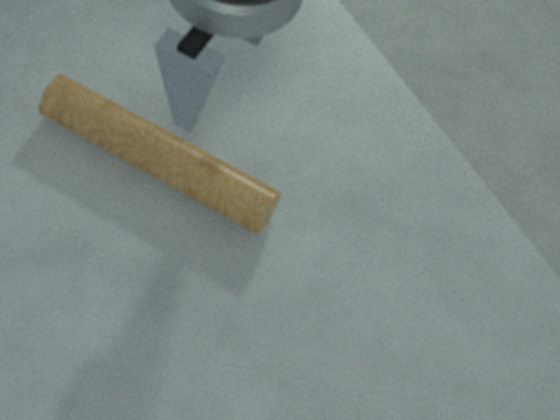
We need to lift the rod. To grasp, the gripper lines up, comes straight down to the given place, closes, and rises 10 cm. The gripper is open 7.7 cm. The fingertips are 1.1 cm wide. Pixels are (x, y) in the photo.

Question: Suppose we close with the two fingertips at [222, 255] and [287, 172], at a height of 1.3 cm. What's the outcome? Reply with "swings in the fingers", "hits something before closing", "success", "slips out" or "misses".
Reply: success
